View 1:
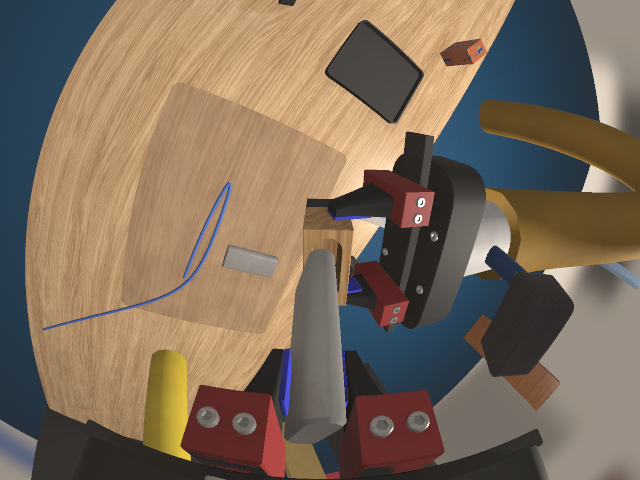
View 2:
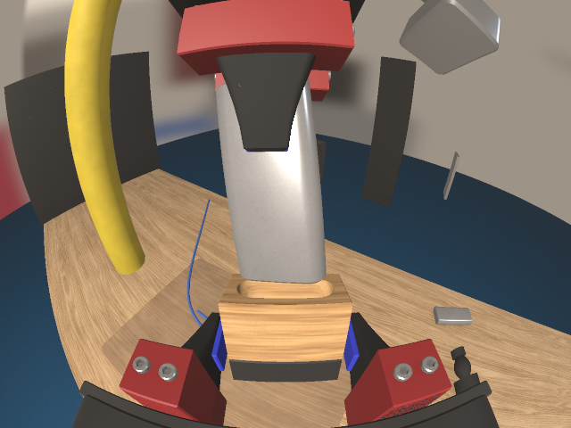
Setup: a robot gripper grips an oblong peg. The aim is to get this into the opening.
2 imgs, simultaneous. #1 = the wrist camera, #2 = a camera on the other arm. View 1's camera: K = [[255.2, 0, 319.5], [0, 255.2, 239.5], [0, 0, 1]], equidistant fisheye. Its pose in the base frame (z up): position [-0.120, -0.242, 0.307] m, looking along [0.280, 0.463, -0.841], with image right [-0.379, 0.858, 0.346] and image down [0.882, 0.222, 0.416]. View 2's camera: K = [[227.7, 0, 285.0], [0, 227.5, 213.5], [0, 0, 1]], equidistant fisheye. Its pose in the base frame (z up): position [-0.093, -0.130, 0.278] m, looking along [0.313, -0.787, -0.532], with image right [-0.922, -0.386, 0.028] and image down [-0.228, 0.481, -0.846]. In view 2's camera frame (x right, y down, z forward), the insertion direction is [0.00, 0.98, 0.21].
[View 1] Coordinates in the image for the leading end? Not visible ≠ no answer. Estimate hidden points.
(313, 275)
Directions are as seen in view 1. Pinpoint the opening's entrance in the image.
(326, 271)
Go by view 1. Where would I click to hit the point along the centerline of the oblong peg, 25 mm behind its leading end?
(313, 316)
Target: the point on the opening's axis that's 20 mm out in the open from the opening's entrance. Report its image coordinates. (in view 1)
(327, 298)
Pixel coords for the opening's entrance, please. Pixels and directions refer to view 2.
(285, 288)
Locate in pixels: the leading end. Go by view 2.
(282, 276)
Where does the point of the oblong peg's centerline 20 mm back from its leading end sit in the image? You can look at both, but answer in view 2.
(275, 226)
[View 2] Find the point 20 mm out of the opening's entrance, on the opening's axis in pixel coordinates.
(285, 235)
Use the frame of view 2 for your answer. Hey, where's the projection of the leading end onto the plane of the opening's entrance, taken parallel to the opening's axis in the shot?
(282, 280)
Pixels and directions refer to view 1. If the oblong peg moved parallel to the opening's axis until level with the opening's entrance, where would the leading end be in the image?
(313, 273)
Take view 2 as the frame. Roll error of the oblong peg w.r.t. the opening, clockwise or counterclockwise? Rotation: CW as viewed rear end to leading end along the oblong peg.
clockwise
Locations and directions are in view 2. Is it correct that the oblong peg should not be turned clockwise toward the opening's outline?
Yes
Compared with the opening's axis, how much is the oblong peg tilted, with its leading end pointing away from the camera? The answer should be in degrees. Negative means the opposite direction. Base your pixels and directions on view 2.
0
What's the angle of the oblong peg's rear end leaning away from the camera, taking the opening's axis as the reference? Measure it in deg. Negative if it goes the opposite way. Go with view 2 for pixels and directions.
0
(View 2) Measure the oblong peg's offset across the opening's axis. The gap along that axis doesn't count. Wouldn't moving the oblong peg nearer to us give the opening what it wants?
Yes
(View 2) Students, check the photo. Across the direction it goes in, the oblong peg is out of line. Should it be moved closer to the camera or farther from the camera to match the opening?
Closer
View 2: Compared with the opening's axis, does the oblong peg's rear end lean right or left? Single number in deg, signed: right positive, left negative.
-6
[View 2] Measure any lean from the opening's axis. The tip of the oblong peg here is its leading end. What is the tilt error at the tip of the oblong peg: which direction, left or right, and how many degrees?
Right, 6°
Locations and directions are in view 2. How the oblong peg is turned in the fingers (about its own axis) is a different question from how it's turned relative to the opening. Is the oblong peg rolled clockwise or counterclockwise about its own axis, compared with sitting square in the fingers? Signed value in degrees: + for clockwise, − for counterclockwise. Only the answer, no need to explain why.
+16
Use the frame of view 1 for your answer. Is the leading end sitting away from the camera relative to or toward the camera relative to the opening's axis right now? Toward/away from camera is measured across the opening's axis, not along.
away
